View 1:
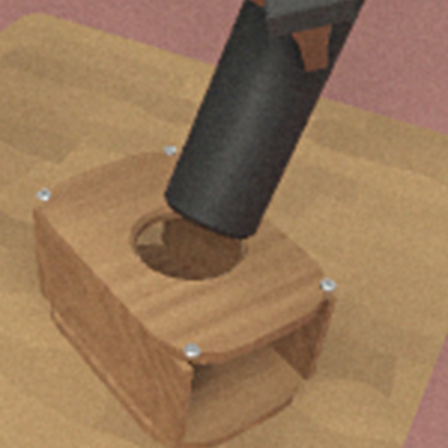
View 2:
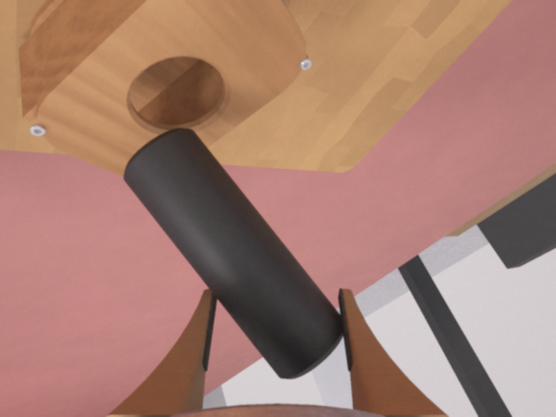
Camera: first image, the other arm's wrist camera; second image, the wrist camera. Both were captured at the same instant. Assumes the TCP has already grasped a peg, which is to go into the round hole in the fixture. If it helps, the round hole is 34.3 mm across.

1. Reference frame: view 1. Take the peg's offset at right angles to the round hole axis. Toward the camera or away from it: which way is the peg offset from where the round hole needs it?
Toward
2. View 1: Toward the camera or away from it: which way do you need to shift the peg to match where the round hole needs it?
Away
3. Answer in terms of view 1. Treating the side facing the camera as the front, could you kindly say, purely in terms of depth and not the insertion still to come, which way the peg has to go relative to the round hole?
Toward the back
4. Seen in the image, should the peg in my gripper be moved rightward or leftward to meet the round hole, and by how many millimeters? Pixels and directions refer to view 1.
Leftward, 4.6 mm
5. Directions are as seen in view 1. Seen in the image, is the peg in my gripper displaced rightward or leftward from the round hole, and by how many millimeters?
Rightward, 4.6 mm
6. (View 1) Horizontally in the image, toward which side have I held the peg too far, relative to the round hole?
The right.
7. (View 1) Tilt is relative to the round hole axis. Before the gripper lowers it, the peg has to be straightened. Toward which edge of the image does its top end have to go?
Left
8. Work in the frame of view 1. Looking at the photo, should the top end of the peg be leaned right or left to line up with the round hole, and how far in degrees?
Left, 17°
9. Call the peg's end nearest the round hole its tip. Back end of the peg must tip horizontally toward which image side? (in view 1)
Left
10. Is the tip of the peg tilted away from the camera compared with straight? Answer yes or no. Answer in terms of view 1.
no
